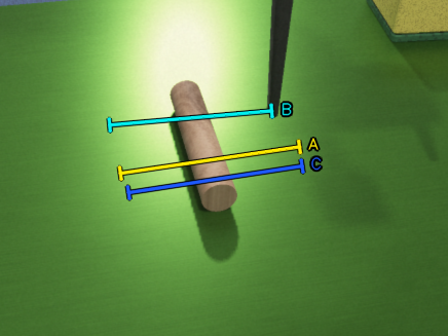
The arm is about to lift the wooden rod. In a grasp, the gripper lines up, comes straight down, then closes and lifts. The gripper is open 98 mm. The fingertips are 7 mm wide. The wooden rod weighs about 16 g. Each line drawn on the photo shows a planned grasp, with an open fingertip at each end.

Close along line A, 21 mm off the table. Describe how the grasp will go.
The fingers miss it, and close on air.
